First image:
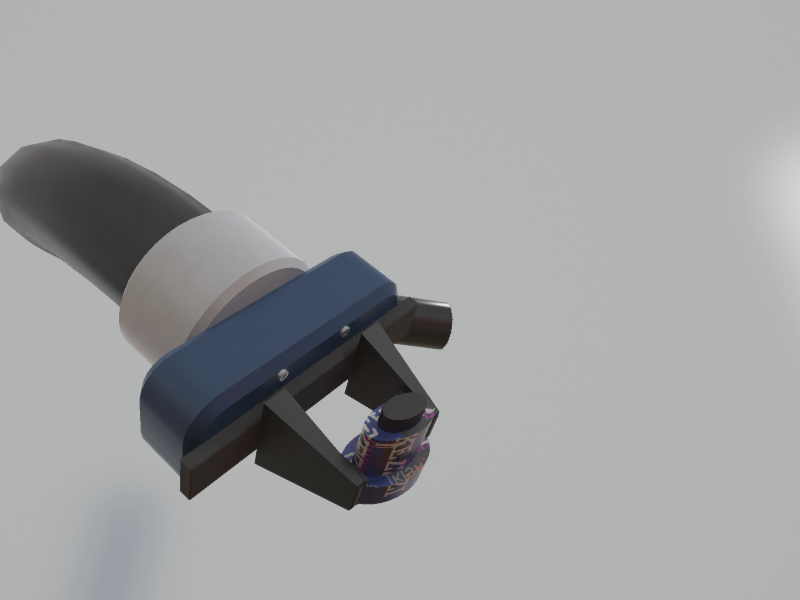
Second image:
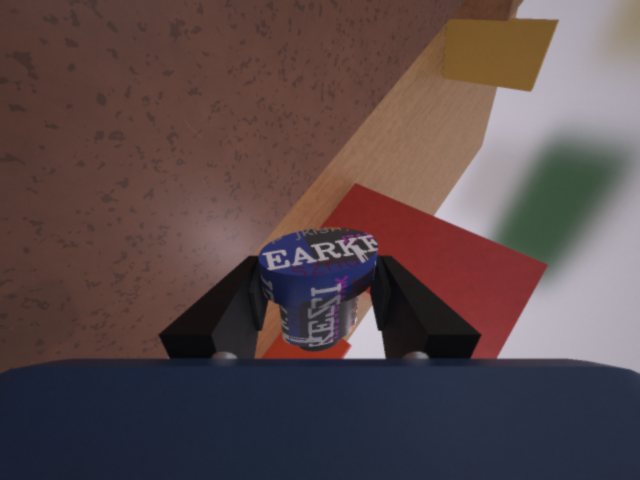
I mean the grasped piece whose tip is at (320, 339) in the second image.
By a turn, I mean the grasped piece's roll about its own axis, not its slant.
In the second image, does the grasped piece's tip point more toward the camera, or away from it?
Away
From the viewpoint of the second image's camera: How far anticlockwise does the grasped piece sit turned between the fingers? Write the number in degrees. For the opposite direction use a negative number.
17
